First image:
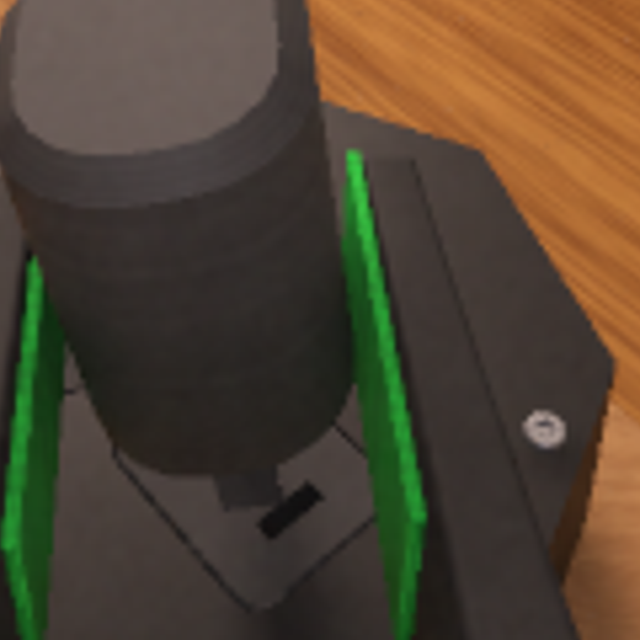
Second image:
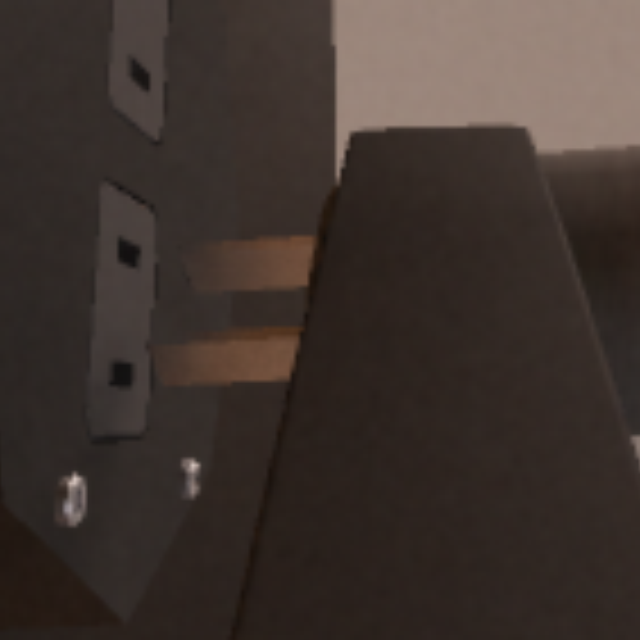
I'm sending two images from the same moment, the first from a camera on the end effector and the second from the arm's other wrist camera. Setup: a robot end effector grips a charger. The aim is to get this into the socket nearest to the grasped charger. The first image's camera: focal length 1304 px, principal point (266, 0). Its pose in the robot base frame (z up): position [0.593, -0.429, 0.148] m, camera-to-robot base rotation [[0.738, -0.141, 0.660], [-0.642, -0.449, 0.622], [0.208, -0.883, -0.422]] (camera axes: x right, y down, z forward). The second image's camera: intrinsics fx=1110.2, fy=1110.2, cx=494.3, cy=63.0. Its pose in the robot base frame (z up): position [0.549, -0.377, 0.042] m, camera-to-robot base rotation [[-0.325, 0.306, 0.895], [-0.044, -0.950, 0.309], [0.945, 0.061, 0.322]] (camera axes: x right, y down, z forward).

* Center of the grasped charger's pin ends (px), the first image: (250, 444)
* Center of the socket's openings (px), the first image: (251, 469)
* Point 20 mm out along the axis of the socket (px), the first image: (240, 352)
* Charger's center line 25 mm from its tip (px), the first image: (214, 303)
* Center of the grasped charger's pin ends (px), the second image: (169, 313)
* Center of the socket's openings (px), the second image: (125, 313)
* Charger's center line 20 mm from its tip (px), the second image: (353, 302)
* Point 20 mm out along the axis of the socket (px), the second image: (312, 304)
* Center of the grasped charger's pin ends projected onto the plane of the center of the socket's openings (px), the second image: (125, 315)
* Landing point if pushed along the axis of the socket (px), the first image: (252, 470)
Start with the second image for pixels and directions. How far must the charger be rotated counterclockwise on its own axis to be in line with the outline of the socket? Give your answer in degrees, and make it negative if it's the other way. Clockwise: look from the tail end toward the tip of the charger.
36
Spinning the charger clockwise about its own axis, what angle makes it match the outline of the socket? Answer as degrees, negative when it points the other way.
-36
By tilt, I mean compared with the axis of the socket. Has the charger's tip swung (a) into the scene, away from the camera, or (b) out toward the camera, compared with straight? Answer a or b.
a
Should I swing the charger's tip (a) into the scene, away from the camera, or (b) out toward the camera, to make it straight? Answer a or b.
b
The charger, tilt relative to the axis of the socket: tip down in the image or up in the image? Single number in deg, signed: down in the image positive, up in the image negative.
1
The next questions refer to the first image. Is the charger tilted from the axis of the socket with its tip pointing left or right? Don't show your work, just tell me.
Right
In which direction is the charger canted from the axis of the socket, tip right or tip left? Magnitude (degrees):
5 degrees right
